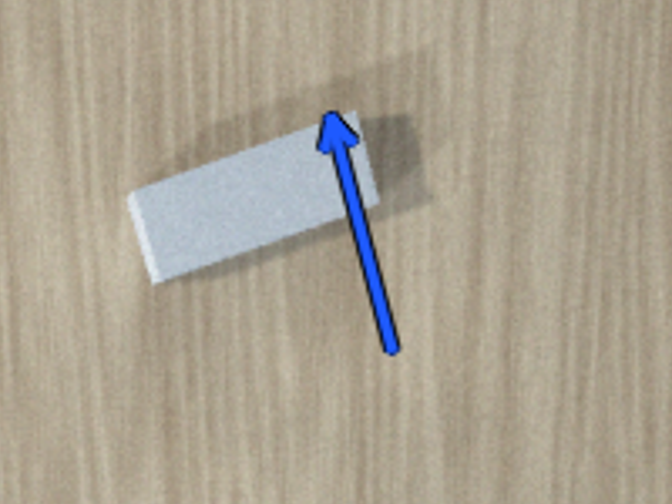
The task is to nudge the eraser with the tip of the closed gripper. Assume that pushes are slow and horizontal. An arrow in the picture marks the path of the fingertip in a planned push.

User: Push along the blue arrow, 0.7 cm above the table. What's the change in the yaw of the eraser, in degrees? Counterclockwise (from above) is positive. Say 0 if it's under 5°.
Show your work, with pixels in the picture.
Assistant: The push goes from (391, 349) to (331, 118).
In the picture, it goes mostly up.
The center of mass is at (250, 200).
The push's line passes right of the center of mass.
Pushing up, right of the center of mass, turns it counterclockwise.
Answer: 44
